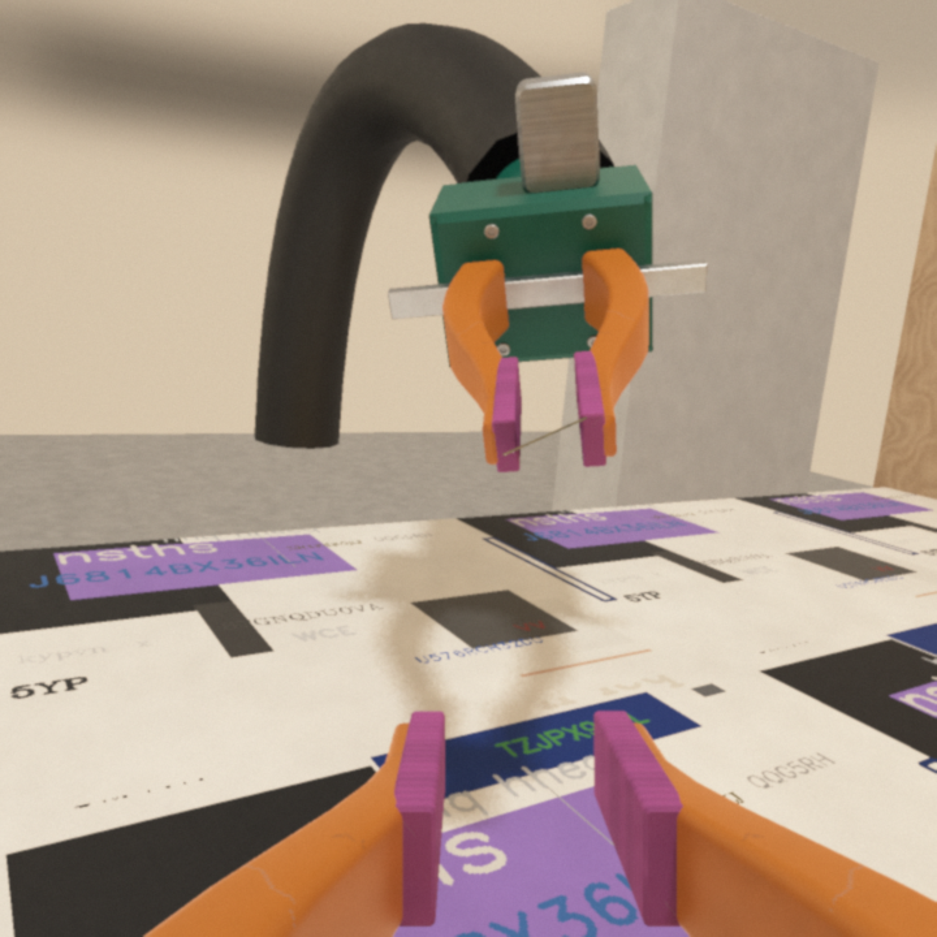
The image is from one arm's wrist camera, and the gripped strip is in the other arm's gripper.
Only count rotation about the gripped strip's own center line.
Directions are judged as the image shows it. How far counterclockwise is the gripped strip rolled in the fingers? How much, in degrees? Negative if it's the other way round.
20

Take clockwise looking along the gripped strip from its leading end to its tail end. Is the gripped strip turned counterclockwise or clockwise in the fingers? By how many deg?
counterclockwise, 20°

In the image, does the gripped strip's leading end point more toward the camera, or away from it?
toward

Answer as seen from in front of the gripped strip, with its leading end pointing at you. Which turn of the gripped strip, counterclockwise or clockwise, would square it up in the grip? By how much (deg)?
clockwise, 20°
